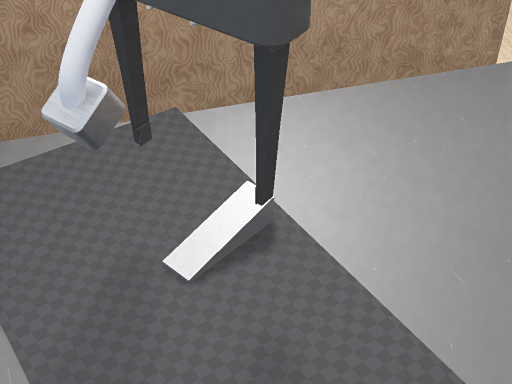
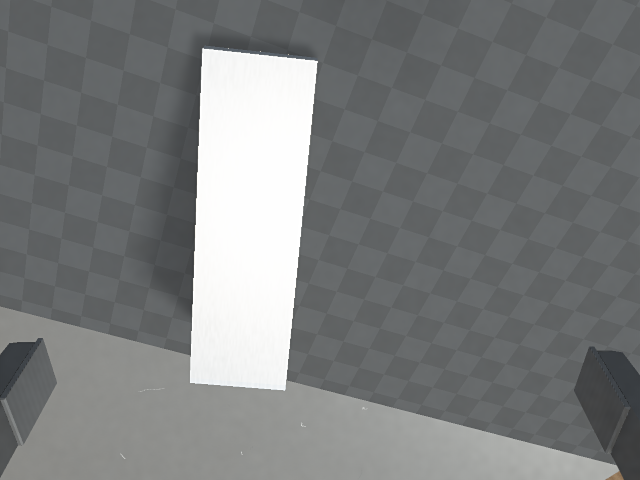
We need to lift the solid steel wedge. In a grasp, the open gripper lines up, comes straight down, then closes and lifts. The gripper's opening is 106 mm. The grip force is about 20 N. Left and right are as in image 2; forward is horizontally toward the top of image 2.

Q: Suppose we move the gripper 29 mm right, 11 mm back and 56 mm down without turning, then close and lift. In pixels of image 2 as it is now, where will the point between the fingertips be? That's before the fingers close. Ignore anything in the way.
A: (415, 256)

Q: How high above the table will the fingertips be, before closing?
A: 0 mm

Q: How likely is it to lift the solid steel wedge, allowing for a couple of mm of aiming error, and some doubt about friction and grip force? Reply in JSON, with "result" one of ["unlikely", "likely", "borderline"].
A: {"result": "unlikely"}

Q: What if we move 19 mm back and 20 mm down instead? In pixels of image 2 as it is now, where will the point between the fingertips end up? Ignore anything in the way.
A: (317, 363)
